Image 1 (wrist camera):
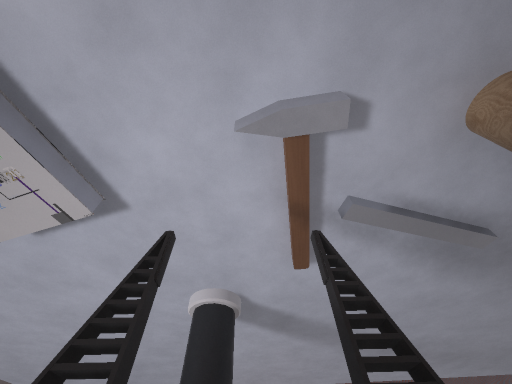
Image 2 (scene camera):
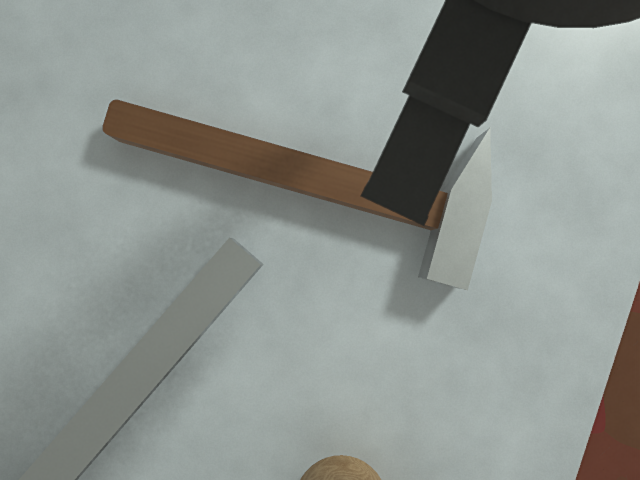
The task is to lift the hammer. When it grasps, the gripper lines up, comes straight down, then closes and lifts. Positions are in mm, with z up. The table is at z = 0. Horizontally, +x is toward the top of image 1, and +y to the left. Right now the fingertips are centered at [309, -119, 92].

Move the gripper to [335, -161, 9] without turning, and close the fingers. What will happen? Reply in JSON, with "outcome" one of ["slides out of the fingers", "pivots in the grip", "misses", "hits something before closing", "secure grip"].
{"outcome": "secure grip"}

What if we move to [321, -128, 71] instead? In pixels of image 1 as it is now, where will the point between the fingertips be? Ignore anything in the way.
[255, 201]

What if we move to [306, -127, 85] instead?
[255, 229]
